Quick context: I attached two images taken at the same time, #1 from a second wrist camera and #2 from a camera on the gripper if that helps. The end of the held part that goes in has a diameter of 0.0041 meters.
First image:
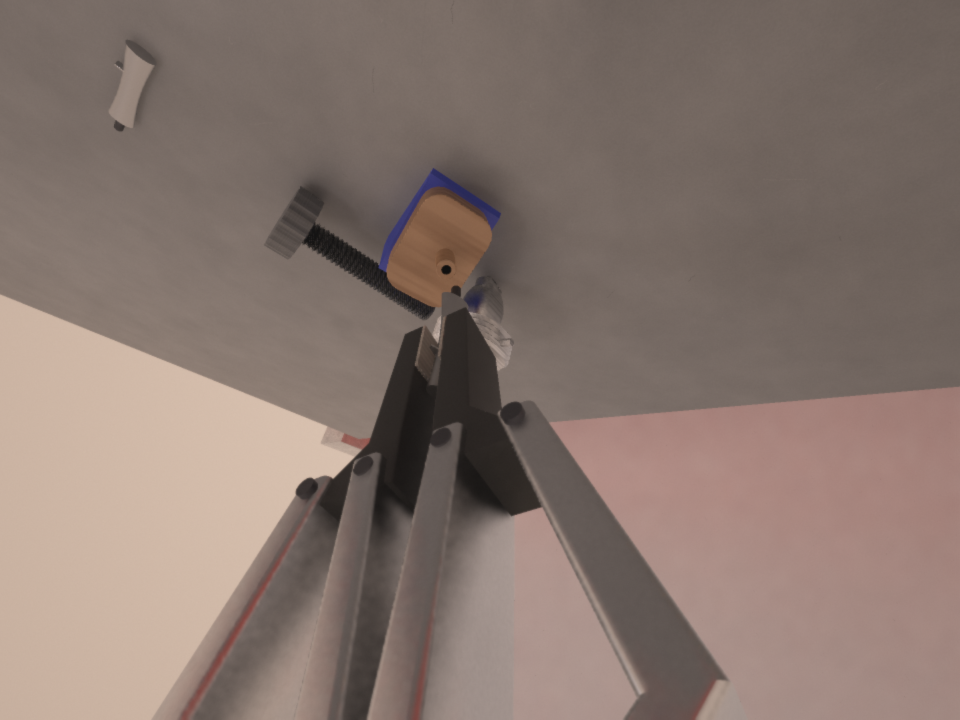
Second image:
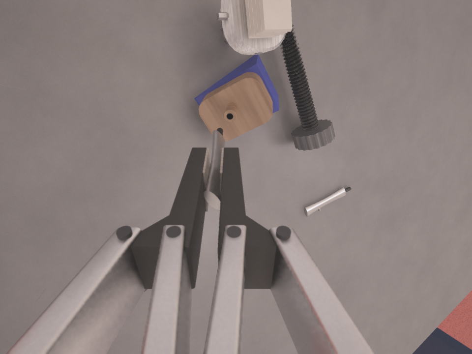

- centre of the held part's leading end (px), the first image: (456, 289)
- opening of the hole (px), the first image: (446, 269)
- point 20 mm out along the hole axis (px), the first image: (448, 287)
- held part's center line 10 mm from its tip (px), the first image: (454, 301)
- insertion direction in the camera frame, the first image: [-0.10, -0.55, 0.83]
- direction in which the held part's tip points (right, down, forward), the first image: [0.00, -0.57, 0.82]
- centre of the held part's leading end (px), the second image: (219, 130)
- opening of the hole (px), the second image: (229, 116)
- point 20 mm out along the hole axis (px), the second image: (226, 128)
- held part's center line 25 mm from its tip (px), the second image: (217, 150)
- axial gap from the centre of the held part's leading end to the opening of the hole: 25 mm
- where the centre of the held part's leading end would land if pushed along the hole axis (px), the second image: (225, 115)
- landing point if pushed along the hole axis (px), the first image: (453, 267)
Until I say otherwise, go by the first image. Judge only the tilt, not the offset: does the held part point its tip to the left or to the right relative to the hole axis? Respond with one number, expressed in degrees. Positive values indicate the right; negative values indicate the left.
+6
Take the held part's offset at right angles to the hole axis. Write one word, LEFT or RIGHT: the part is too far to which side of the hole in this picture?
RIGHT
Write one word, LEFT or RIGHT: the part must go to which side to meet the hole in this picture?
LEFT
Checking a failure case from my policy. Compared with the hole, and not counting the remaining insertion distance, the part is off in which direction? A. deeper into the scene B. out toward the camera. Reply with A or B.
B
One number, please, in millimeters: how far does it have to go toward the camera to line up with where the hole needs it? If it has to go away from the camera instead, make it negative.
-1 mm
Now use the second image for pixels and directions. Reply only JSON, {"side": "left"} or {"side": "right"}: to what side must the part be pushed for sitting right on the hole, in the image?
{"side": "right"}
